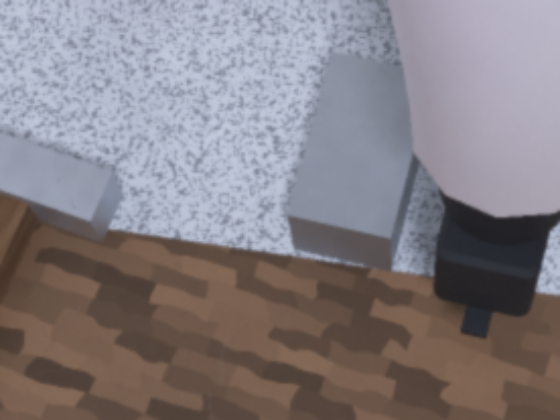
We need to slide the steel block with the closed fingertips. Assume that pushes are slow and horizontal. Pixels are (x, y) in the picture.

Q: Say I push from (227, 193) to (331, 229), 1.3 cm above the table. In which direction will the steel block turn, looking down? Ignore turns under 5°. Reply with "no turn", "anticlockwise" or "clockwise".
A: anticlockwise
